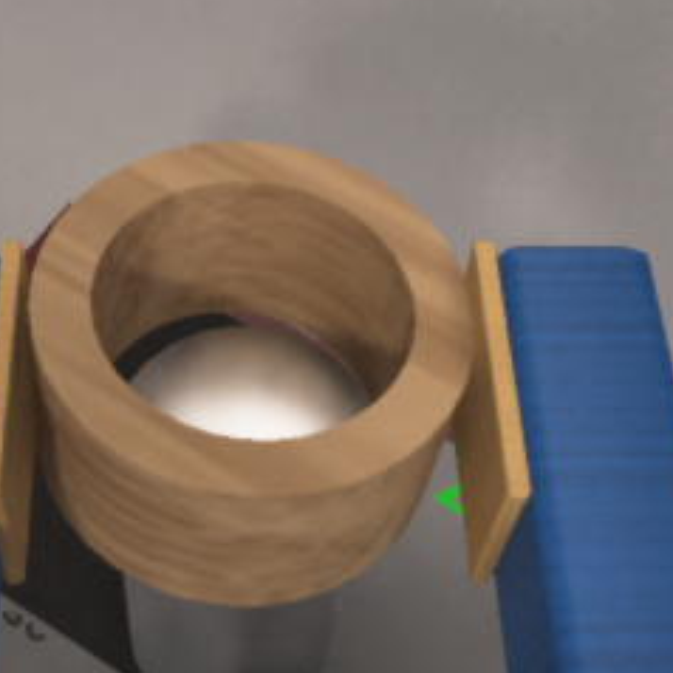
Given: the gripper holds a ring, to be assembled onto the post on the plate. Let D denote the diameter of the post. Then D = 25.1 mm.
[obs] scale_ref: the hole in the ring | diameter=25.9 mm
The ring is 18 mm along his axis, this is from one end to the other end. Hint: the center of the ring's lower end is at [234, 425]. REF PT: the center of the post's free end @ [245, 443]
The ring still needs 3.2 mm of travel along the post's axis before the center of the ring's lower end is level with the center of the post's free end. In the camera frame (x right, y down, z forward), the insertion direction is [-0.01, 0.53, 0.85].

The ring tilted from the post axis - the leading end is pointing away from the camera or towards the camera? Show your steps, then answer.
If it were straight, the ring would be seen about 27° from end-on
It's seen about 33° from end-on
Its rear end leans 33 - 27 = 6° away from the camera, so its leading end points towards the camera
Final answer: towards
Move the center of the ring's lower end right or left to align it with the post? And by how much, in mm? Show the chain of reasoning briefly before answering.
Leading end at [234, 425], post at [245, 443]
Gap along the axis ≈ 3.2 mm
Pushed straight on, it lands at [233, 441]
Its miss has a component of 12.0 px left
Scale that way ≈ 10.84 px/mm
Offset = 12.0 / 10.84 = 1.1 mm
Final answer: 1.1 mm right
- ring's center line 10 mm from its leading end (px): [244, 361]
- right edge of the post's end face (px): [381, 453]
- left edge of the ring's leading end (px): [39, 405]
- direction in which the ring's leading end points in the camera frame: [-0.07, 0.61, 0.79]
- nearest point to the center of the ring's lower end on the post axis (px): [246, 427]
